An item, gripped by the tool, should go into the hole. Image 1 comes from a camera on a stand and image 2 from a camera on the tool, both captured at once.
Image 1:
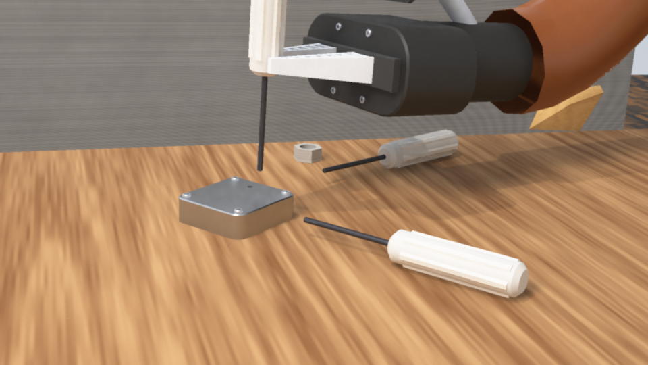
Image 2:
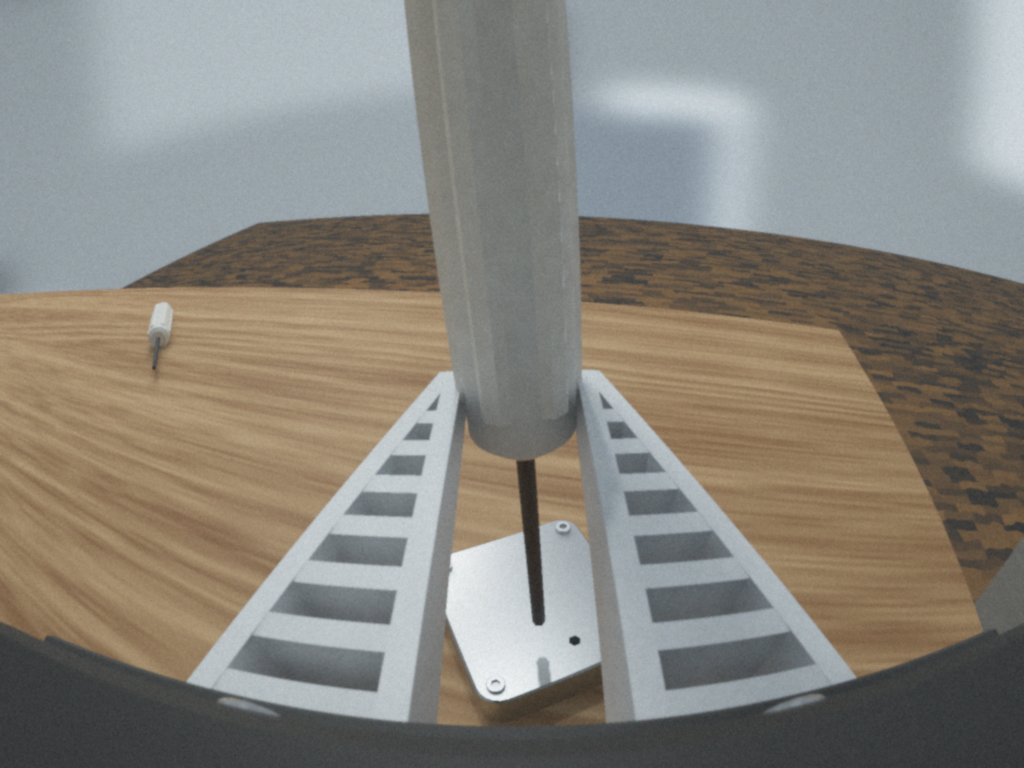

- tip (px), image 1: (259, 170)
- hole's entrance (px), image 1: (250, 186)
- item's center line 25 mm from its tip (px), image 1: (261, 132)
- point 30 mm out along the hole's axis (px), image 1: (250, 141)
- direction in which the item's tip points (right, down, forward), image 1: [-0.07, 0.94, 0.33]
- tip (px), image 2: (538, 621)
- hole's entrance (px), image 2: (574, 640)
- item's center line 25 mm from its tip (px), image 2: (534, 564)
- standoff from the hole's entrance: 13 mm
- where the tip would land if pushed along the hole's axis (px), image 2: (538, 646)
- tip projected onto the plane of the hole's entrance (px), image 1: (259, 190)
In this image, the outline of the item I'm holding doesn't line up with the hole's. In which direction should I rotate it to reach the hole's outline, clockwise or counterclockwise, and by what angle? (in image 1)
Counterclockwise, 22.8°.
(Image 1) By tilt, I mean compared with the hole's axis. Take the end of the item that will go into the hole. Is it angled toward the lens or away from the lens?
Away from the lens
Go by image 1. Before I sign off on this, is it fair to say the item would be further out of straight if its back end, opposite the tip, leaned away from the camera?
No
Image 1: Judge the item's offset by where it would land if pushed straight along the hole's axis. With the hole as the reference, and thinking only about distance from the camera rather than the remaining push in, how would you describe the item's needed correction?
Further from the camera
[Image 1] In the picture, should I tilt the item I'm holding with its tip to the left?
No
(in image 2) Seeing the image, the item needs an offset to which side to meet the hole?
The right
